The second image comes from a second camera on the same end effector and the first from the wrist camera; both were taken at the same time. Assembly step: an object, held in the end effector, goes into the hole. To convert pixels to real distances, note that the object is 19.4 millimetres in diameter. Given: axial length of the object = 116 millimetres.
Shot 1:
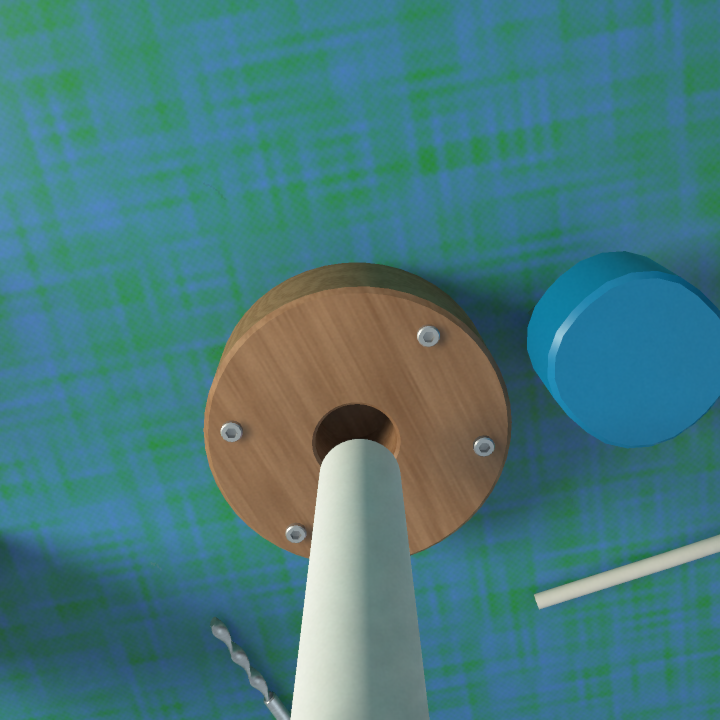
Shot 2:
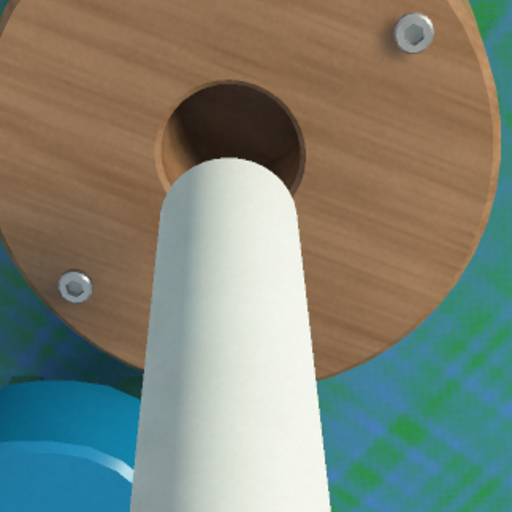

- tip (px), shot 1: (359, 476)
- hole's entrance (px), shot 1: (356, 442)
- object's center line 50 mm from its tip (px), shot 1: (359, 595)
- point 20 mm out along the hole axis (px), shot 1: (359, 480)
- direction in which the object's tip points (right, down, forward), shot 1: [0.00, -0.28, 0.96]
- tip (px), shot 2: (228, 224)
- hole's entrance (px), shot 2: (229, 156)
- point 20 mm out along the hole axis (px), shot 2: (218, 205)
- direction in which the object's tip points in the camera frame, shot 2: [0.00, -0.58, 0.82]
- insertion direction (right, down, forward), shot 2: [0.08, -0.55, 0.83]
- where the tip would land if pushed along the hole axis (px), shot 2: (240, 167)
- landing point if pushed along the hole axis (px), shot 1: (356, 434)

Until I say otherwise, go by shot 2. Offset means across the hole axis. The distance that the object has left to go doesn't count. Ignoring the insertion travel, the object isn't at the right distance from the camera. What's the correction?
Bring it closer to the camera.

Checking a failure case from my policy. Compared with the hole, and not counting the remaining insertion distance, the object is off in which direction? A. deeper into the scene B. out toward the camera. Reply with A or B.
A

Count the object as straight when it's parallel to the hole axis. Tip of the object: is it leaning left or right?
Left.

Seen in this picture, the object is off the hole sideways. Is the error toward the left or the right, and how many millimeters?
Toward the right, 2 mm

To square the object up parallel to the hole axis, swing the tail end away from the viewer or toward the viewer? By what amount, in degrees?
0 deg
